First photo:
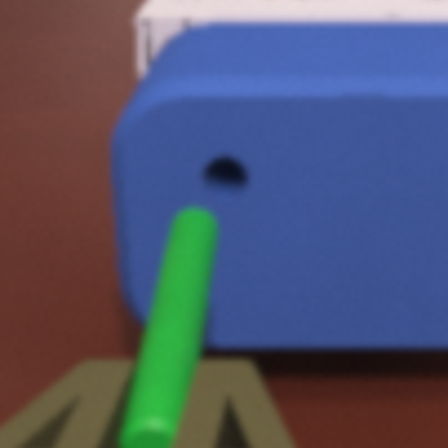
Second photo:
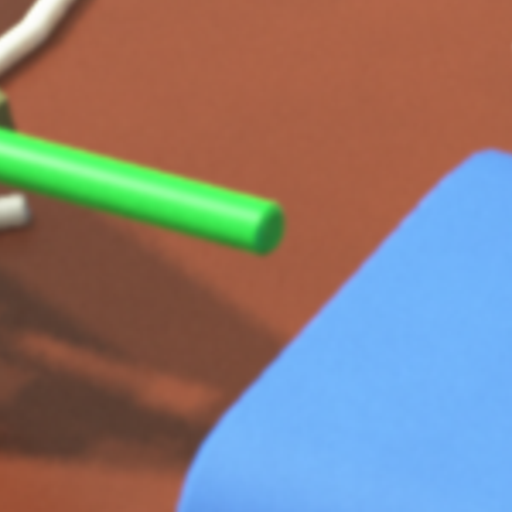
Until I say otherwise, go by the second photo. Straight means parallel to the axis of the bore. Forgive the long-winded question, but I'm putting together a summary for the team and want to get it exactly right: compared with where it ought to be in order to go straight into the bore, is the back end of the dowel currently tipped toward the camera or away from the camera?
Toward
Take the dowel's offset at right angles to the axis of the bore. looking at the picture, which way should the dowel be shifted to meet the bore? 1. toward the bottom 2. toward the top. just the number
1
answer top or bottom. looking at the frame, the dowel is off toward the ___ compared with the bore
top
